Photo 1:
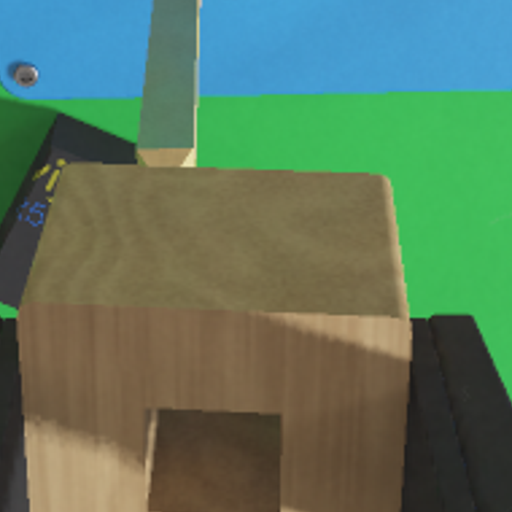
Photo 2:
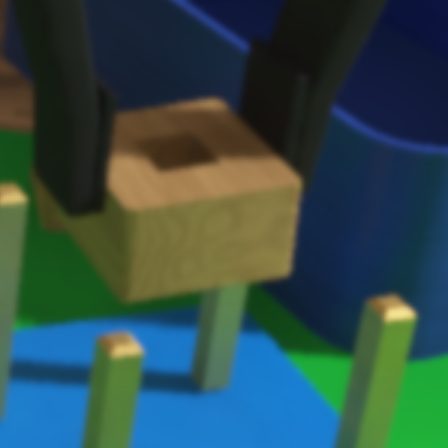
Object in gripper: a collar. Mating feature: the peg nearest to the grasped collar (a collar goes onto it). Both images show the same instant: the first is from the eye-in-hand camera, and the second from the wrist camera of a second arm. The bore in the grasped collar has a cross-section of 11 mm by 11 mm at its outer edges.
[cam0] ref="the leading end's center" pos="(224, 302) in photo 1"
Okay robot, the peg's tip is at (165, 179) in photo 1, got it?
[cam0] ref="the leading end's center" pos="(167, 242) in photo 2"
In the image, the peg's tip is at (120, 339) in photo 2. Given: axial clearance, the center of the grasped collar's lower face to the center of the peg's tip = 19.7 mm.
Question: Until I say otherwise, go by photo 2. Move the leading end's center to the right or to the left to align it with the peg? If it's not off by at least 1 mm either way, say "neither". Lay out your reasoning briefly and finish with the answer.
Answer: Leading end at (167, 242), peg at (120, 339)
Gap along the axis ≈ 19.7 mm
Pushed straight on, it lands at (153, 334)
Its miss has a component of 32.1 px to the right
Scale that way ≈ 5.77 px/mm
Offset = 32.1 / 5.77 = 5.6 mm
Final answer: left
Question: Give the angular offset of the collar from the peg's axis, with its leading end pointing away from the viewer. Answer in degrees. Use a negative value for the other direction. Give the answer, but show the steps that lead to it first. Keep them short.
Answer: If it were straight, the collar would be seen about 59° from end-on
It's seen about 57° from end-on
Its rear end leans 59 - 57 = 2° toward the viewer, so its leading end points away from the viewer
Final answer: 2
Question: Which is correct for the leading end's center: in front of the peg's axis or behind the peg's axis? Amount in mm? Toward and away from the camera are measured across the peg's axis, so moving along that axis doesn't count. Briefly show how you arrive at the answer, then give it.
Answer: Photo 2: leading end at (167, 242), peg at (120, 339)
Photo 1: leading end at (224, 302), peg at (165, 179)
Let g be the gap along the axis, d the offset away from photo 2's camera, and s the offset to the right in photo 2
s ≈ 5.6 mm
In photo 2 it looks 18.1 mm out along the axis: 0.83 g + 0.56 d - 0.01 s = 18.1
In photo 1 it looks 10.9 mm out along the axis: 0.58 g - 0.74 d + 0.34 s = 10.9
Solving: g = 19.7 mm, d = 3.3 mm
Final answer: behind, 3.3 mm
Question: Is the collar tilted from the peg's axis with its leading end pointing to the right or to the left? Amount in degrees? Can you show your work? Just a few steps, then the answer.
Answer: Leading end at (167, 242)
10 mm back along its center line: (172, 193)
If it were straight, that would be at (175, 193)
The difference has a component of 3.0 px to the left
At about 6.04 px/mm, that's 3.0 / 6.04 = 0.5 mm
Its rear end leans asin(0.5 / 10) = 3° that way, so its leading end points to the right
Final answer: right, 3 degrees
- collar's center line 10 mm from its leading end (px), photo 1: (218, 383)
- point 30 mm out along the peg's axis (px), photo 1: (151, 388)
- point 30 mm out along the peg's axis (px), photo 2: (140, 196)
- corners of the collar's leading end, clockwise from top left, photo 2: (52, 210), (209, 185), (292, 276), (121, 304)
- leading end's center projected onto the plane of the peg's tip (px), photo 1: (223, 178)
